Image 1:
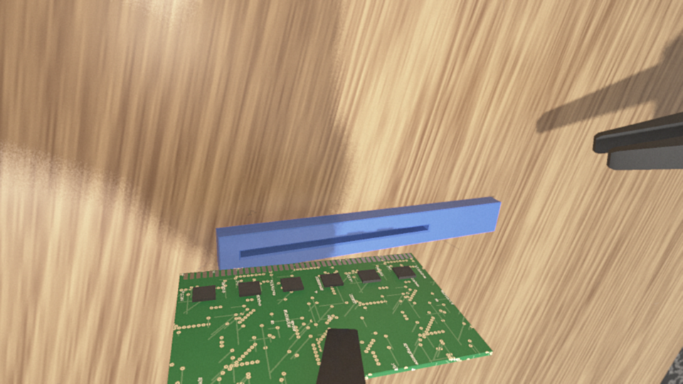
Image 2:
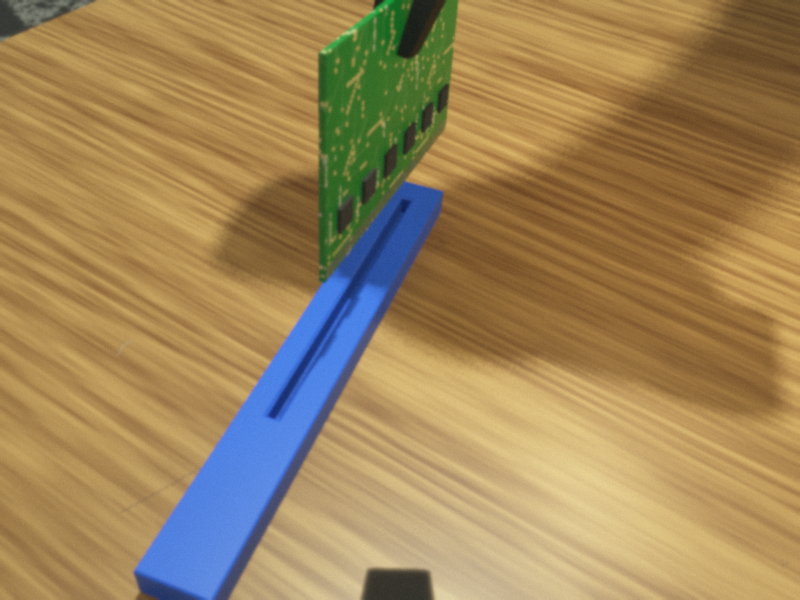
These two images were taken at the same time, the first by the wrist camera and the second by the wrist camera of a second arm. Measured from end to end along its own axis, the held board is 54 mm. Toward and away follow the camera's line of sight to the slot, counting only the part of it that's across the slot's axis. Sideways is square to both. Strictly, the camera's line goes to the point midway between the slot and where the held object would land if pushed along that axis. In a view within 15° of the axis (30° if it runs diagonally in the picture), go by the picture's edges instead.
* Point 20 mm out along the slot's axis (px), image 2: (350, 232)
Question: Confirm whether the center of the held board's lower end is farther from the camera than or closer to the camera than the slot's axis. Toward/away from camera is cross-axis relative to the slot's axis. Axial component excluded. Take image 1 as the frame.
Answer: Closer
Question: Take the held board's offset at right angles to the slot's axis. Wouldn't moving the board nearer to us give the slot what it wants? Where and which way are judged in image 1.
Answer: No
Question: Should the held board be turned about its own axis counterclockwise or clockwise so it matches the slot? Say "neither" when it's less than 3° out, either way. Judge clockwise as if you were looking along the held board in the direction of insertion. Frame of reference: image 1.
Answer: neither
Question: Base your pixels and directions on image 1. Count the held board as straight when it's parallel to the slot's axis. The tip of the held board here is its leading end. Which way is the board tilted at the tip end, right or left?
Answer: Right
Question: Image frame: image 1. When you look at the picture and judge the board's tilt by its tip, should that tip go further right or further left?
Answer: The tip should go further left.
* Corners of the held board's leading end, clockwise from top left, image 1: (186, 272), (406, 252), (405, 256), (186, 276)
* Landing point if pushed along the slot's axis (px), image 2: (388, 241)
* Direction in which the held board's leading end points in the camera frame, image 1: [-0.30, -0.40, 0.87]
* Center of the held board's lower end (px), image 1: (305, 263)
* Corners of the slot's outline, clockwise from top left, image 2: (401, 198), (410, 200), (280, 415), (268, 411)
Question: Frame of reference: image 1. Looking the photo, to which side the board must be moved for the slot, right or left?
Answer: Right
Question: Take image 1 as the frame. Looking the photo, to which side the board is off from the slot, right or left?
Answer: Left
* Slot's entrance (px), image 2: (349, 291)
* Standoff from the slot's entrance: 17 mm
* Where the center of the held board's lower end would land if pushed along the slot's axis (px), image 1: (293, 242)
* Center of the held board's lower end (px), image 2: (391, 193)
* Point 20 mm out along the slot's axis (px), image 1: (365, 263)
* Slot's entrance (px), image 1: (344, 240)
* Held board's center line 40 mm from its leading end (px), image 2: (400, 47)
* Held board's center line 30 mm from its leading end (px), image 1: (326, 318)
